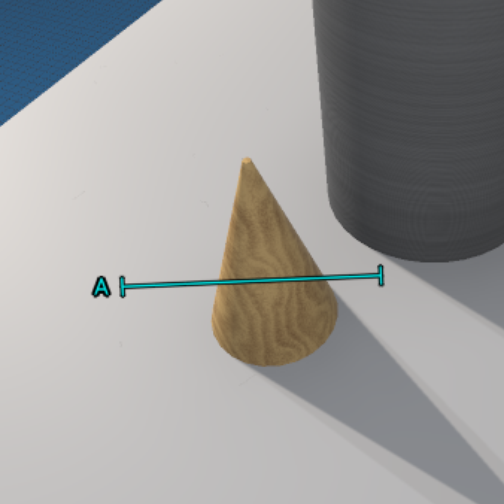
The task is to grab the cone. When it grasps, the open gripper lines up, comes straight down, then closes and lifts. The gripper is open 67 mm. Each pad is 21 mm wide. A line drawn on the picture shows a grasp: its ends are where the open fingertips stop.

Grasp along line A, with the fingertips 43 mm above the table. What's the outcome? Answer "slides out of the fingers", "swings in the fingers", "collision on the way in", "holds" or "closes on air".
closes on air
